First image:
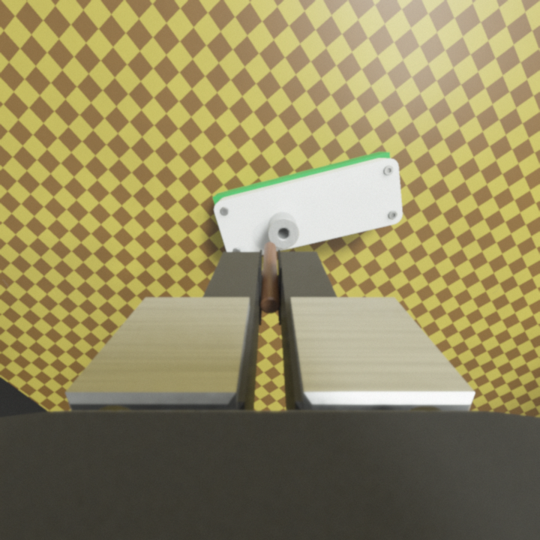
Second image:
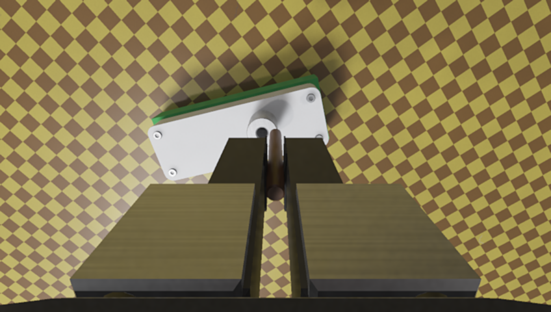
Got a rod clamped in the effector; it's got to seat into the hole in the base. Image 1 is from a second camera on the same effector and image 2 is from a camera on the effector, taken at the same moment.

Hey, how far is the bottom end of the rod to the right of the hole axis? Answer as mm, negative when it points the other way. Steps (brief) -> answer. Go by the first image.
Leading end at (270, 247), hole at (283, 233)
Gap along the axis ≈ 12.0 mm
Pushed straight in, it lands at (270, 240)
Its miss has a component of 14.0 px to the left
Scale that way ≈ 1.99 px/mm
Offset = 14.0 / 1.99 = 7.0 mm
Answer: -7.0

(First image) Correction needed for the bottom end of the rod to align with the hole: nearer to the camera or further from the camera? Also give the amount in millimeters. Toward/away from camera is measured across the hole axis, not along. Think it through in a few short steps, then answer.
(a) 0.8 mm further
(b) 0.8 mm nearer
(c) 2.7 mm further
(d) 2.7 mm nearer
The first image: leading end at (270, 247), hole at (283, 233)
The second image: leading end at (275, 134), hole at (262, 133)
Let g be the gap along the axis, d the offset away from the first image's camera, and s the offset to the right in the first image
s ≈ -7.0 mm
In the first image it looks 5.1 mm out along the axis: 0.26 g + 0.96 d + 0.09 s = 5.1
In the second image it looks -0.5 mm out along the axis: 0.3 g - 0.93 d + 0.22 s = -0.5
Solving: g = 11.9 mm, d = 2.7 mm
Answer: d

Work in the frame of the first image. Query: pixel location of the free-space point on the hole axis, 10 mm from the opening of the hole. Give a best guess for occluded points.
(284, 239)

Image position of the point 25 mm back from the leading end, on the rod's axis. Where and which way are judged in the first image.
(270, 266)

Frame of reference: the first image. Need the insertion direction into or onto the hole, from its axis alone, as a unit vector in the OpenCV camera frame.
[0.00, -0.37, 0.93]

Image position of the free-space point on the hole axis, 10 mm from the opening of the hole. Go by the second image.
(261, 139)

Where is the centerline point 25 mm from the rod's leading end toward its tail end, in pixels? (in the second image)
(275, 153)

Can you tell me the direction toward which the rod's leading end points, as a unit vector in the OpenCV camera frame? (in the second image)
[0.00, -0.37, 0.93]

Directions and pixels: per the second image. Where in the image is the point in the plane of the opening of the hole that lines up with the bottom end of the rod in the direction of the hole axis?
(275, 126)

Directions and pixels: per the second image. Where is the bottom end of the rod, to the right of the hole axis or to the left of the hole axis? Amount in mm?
6.5 mm right

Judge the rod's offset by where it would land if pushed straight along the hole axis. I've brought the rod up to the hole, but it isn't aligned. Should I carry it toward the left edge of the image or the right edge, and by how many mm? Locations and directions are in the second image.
The left edge, 6.5 mm

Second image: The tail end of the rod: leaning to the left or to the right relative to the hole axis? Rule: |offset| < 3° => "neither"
neither
